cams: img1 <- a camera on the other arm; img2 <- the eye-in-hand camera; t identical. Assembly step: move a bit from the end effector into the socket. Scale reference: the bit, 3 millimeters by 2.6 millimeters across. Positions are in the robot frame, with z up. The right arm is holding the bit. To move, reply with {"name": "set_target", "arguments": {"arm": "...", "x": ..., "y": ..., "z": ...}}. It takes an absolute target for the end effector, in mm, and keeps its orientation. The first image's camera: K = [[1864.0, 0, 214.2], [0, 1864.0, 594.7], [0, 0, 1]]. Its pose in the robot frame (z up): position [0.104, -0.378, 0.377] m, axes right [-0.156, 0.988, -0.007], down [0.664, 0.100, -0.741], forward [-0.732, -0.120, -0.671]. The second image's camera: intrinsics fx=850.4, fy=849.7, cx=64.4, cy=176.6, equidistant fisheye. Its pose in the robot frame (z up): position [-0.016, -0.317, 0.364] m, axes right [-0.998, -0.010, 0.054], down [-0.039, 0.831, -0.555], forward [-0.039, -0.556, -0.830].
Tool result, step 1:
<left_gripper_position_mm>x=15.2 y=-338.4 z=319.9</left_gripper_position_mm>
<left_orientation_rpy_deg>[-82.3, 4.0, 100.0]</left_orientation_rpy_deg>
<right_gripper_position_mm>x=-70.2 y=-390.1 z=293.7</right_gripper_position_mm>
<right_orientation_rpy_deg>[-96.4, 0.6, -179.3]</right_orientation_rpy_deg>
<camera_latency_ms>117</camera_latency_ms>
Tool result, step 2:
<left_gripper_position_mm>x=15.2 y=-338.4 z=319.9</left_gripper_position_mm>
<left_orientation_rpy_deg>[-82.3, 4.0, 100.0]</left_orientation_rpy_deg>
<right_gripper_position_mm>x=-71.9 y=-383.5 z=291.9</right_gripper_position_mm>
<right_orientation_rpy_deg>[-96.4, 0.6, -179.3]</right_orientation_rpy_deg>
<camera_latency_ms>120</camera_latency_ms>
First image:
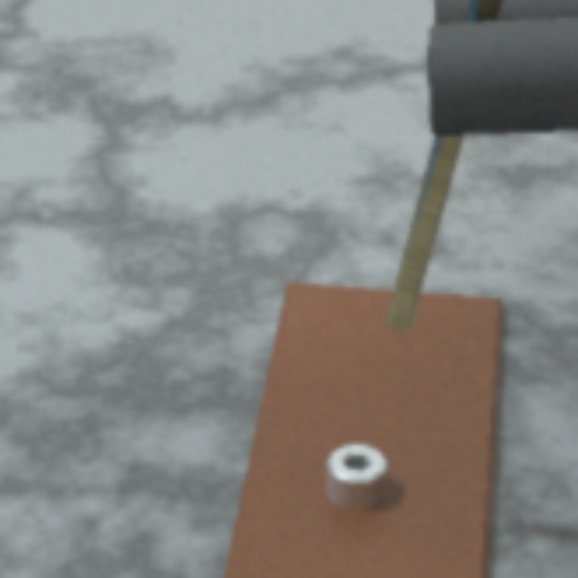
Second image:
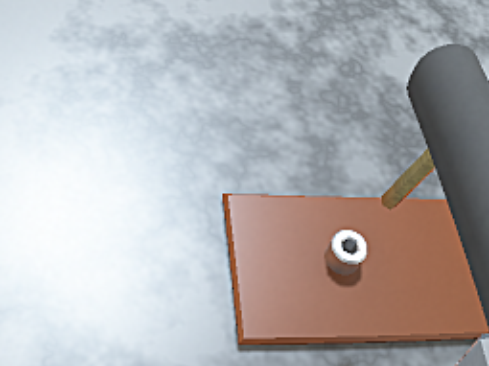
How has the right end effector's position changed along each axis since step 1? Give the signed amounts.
x=-1.7 y=6.6 z=-1.8
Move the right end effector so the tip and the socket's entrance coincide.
{"name": "set_target", "arguments": {"arm": "right", "x": -73.4, "y": -387.2, "z": 271.2}}
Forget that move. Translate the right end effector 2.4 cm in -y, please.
{"name": "set_target", "arguments": {"arm": "right", "x": -71.9, "y": -407.5, "z": 291.9}}
